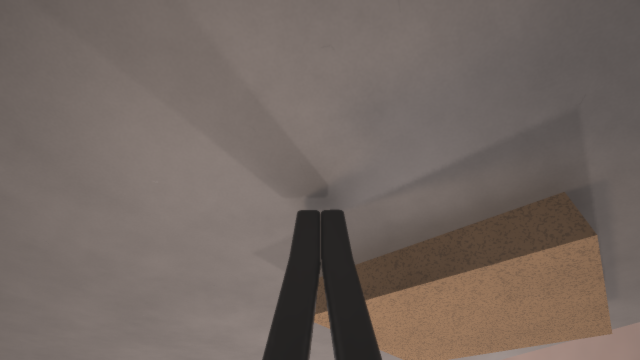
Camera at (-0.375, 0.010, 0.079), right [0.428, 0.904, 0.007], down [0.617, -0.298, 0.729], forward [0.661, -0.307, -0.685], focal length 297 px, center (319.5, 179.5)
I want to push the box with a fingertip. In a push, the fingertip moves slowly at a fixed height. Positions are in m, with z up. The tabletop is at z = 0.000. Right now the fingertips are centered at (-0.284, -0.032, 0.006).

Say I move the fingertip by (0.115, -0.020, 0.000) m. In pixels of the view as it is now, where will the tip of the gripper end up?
(364, 312)

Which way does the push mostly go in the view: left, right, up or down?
down

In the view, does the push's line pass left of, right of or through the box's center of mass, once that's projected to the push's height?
Left of it

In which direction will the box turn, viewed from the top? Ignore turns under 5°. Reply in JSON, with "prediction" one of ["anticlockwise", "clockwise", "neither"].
{"prediction": "anticlockwise"}

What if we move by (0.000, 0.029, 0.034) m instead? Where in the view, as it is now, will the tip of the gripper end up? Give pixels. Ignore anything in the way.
(405, 281)

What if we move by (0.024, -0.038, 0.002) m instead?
(273, 265)
